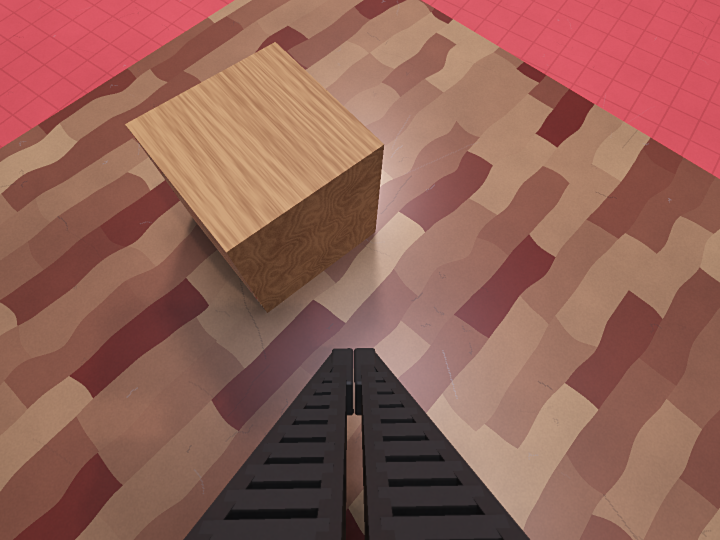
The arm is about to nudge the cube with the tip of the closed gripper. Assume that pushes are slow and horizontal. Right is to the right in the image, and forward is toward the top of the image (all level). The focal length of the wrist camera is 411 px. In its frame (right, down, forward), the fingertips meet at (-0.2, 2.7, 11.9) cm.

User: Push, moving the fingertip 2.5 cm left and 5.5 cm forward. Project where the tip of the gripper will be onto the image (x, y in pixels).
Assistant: (280, 199)

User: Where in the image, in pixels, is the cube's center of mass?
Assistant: (271, 187)

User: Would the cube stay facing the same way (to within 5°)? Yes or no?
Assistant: Yes

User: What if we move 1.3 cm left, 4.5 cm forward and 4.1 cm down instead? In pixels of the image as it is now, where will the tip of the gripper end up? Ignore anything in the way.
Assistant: (324, 273)

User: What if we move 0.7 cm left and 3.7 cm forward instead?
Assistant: (334, 246)
